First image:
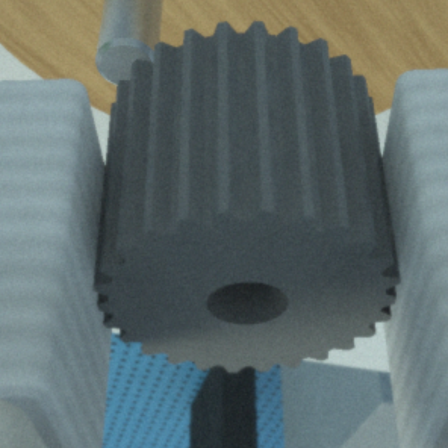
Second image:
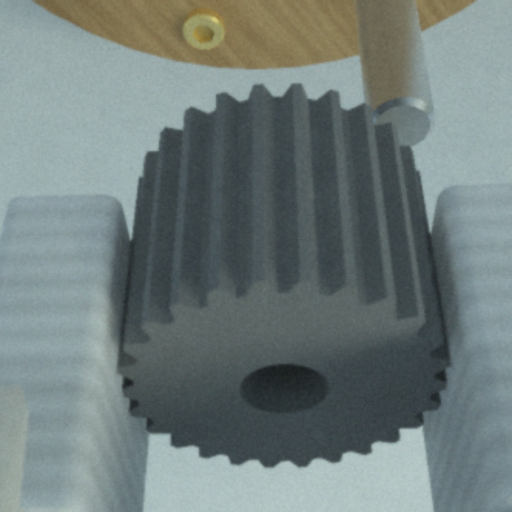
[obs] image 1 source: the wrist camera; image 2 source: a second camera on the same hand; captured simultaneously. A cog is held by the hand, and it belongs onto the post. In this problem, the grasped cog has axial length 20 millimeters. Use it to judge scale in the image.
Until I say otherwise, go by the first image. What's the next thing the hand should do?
Tilt the cog's tail end 4° nearer to the camera, pivoting on its leading end. Move the cog 11.4 mm to the left and 1.2 mm further from the camera. Then guide it straight on.
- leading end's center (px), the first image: (242, 125)
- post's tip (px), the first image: (126, 66)
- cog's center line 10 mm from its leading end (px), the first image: (244, 209)
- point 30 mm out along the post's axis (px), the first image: (99, 315)
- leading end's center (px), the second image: (279, 202)
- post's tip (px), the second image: (401, 127)
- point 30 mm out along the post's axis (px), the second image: (440, 413)
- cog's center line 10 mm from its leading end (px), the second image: (282, 290)
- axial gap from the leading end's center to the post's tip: 8.9 mm
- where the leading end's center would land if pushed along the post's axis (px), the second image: (277, 130)
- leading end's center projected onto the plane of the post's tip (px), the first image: (240, 64)
